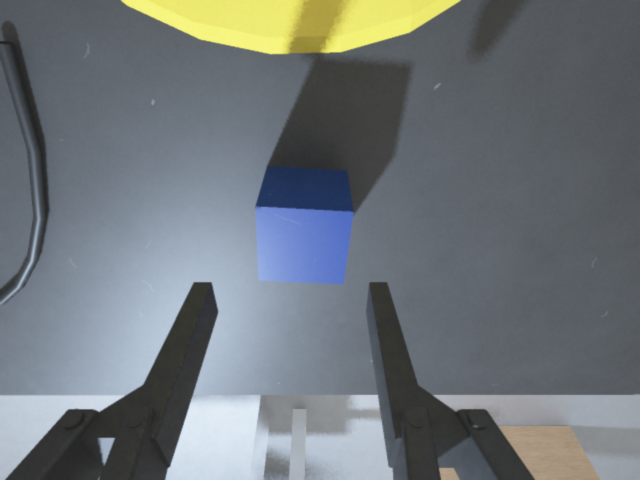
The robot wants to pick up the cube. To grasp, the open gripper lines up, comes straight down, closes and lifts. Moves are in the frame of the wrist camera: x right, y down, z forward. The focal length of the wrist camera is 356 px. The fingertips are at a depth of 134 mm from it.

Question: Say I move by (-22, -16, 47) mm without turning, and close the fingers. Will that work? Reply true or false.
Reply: false

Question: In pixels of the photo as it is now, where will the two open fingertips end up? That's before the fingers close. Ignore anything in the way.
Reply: (200, 252) and (312, 252)

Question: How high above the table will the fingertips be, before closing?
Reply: 18 mm

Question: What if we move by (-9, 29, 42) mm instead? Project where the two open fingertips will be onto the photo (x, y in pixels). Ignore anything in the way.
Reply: (221, 342) and (336, 342)

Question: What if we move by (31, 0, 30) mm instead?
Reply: (301, 287) and (425, 287)

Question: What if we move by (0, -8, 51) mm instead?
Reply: (244, 265) and (354, 266)

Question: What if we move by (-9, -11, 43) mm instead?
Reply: (222, 262) and (337, 262)

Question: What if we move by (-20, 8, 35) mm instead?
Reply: (194, 302) and (315, 302)

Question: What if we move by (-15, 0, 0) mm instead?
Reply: (174, 297) and (326, 298)

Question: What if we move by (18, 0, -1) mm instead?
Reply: (263, 298) and (416, 298)
